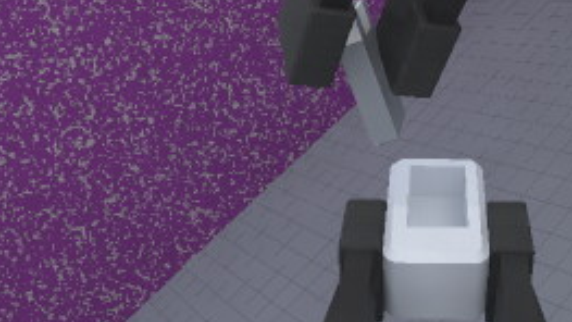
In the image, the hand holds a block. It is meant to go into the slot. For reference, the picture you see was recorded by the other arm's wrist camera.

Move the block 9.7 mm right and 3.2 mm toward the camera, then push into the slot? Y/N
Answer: No. Swing the block's tail end 19 degrees right and 12 degrees toward the camera, pivoting on its tip. Then make that move, and slide it straight in.

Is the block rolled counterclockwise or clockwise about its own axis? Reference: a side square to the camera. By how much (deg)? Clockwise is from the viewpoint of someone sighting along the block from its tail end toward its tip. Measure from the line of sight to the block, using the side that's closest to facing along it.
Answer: Clockwise, 13 degrees

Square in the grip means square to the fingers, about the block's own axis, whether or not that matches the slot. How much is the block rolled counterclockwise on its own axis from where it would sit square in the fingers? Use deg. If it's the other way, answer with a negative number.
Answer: -28
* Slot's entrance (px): [437, 195]
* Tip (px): [390, 130]
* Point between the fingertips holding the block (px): [352, 60]
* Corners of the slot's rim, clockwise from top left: [409, 165], [465, 166], [468, 227], [406, 226]
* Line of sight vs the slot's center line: 55 degrees
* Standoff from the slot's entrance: 13.6 mm
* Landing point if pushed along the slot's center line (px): [391, 186]
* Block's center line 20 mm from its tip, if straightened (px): [389, 38]
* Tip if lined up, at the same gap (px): [438, 138]
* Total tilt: 22 degrees
